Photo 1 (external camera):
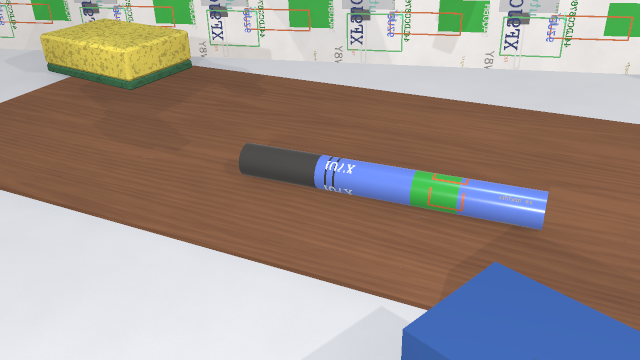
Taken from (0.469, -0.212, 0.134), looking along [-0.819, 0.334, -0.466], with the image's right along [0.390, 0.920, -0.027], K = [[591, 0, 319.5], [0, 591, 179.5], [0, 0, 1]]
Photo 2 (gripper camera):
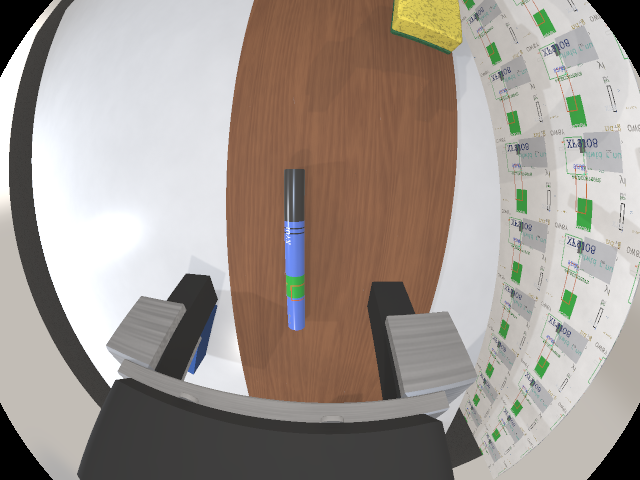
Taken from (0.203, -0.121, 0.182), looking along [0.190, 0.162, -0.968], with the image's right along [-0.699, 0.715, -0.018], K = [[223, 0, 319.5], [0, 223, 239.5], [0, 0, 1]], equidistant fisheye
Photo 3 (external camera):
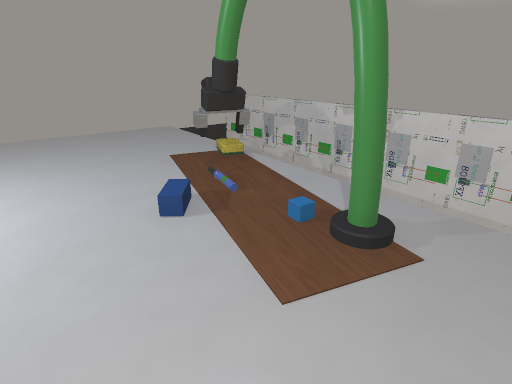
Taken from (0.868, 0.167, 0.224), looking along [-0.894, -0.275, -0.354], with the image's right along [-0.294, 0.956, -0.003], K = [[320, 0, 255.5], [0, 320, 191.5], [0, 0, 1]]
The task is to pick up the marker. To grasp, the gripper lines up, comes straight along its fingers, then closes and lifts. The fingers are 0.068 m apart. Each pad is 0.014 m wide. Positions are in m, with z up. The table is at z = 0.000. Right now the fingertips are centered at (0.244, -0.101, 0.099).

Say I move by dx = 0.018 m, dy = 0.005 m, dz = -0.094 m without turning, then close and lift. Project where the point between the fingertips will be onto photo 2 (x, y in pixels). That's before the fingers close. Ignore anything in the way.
(295, 256)

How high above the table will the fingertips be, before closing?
0.005 m

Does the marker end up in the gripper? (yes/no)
yes

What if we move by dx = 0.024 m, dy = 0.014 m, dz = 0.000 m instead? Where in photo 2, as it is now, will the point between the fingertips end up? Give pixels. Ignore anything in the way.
(278, 340)

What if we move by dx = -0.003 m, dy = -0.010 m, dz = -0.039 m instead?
(288, 245)

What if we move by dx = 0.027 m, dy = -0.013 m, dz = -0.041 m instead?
(254, 273)

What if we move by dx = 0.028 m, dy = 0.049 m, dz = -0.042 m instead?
(324, 332)
